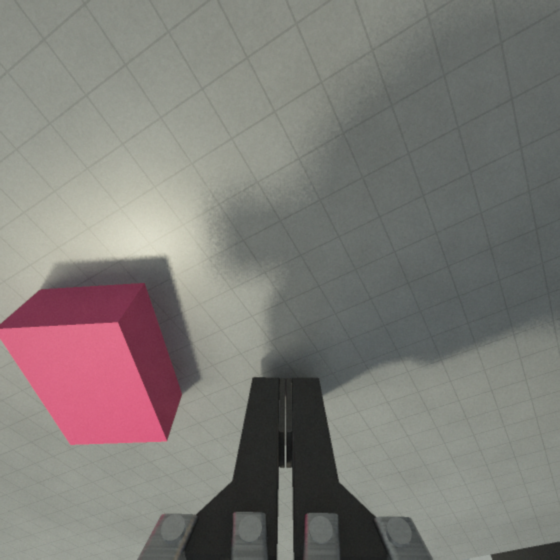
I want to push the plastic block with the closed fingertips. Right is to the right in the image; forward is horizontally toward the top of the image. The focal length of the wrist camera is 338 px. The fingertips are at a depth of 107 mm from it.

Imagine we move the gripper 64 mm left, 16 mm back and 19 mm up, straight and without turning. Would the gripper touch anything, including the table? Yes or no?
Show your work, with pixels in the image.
Path of the gripper's tip: [285, 396] to [68, 483]
Height above the table: 5 mm to 24 mm
After 27 mm, a finger hits the plastic block at [166, 441].
Answer: Yes
